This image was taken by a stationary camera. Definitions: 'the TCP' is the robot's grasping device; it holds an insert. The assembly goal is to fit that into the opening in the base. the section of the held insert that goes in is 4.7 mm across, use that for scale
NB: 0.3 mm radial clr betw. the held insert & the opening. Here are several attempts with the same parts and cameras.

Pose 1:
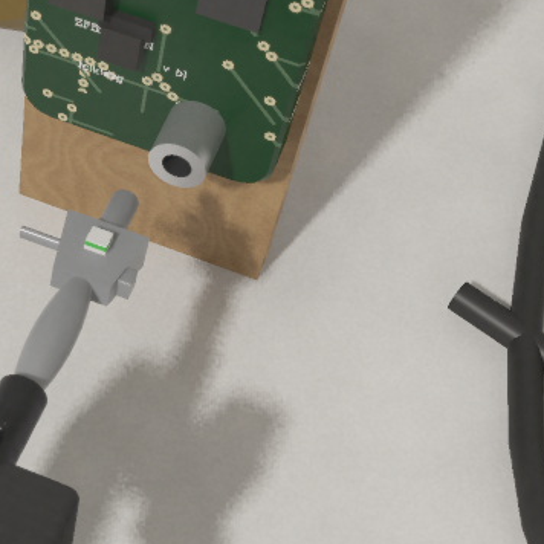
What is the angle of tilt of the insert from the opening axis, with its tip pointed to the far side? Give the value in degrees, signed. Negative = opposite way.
8
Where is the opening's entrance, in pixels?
[176, 166]

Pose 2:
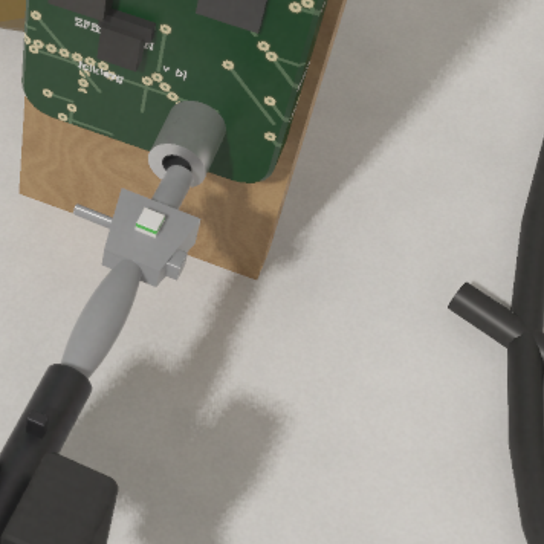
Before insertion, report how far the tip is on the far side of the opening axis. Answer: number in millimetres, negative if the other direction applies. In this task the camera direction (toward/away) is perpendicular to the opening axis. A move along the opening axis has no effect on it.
-0.4
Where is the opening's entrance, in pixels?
[176, 166]

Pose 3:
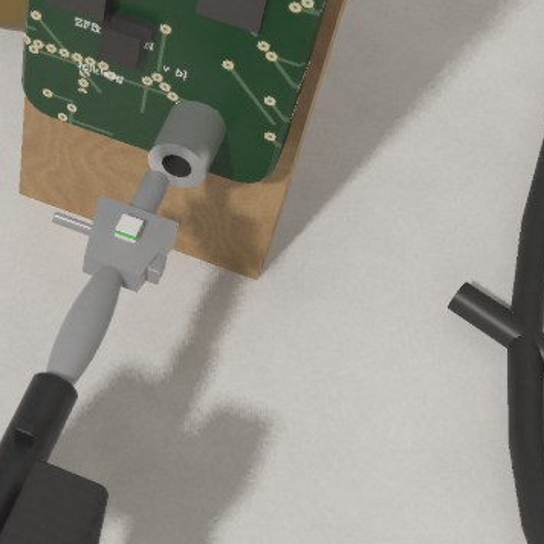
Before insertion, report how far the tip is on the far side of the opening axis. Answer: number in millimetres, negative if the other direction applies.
2.2
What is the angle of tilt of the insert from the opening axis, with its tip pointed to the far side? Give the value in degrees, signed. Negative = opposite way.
0
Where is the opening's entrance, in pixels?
[176, 166]
